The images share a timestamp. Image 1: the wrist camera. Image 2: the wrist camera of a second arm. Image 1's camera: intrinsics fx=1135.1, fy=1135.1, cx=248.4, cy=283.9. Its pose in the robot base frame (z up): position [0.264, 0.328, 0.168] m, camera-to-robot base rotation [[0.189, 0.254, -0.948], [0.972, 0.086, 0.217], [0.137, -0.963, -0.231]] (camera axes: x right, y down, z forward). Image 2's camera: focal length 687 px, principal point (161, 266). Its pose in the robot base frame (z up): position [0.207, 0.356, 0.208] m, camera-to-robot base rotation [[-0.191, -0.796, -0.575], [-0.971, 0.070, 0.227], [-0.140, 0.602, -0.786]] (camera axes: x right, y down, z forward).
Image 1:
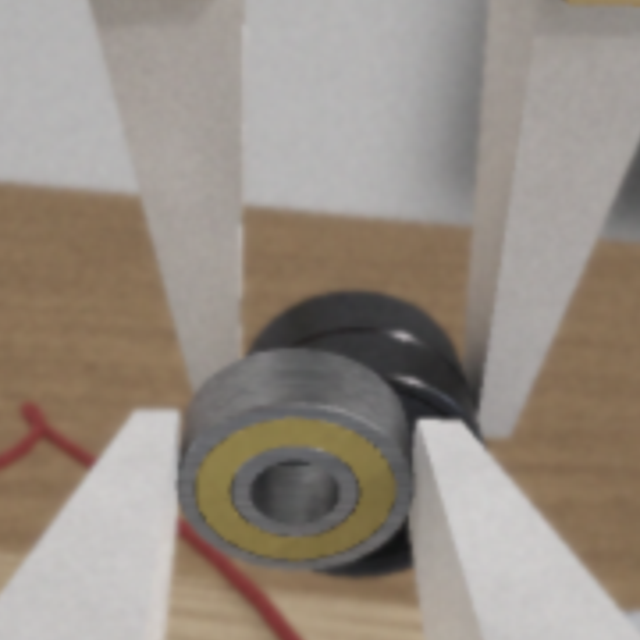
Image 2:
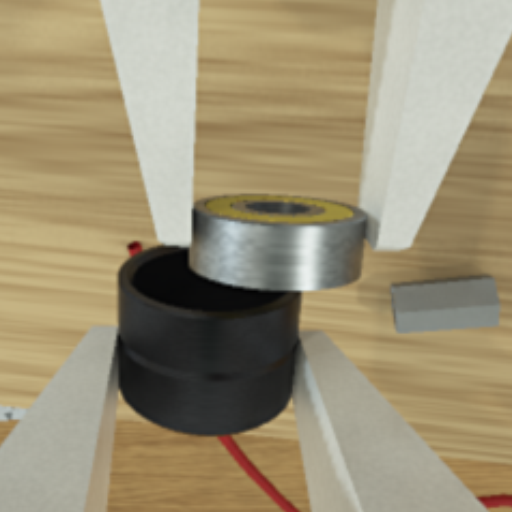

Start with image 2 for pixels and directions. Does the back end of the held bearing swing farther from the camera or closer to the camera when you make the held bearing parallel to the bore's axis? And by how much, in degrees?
9 degrees closer
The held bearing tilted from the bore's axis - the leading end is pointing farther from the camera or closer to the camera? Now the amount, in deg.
9 degrees closer
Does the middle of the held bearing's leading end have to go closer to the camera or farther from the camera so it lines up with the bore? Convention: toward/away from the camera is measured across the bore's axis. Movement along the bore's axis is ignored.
Farther
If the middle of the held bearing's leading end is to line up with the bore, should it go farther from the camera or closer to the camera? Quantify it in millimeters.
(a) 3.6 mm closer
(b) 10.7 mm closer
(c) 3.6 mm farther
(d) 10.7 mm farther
d
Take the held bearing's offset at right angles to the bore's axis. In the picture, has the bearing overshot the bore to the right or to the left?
It has overshot to the right.
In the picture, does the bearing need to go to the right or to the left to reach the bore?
It needs to go to the left.
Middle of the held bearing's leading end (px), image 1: (294, 436)
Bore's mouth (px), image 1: (362, 482)
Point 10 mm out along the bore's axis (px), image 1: (368, 533)
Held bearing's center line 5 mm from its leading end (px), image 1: (294, 466)
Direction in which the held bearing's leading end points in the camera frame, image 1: [0.03, -0.58, 0.81]
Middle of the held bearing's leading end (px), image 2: (273, 265)
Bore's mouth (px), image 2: (209, 273)
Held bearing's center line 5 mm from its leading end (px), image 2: (275, 234)
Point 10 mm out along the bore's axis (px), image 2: (211, 220)
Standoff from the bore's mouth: 6.9 mm
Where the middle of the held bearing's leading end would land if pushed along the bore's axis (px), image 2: (270, 304)
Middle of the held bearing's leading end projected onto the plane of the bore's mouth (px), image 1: (293, 404)
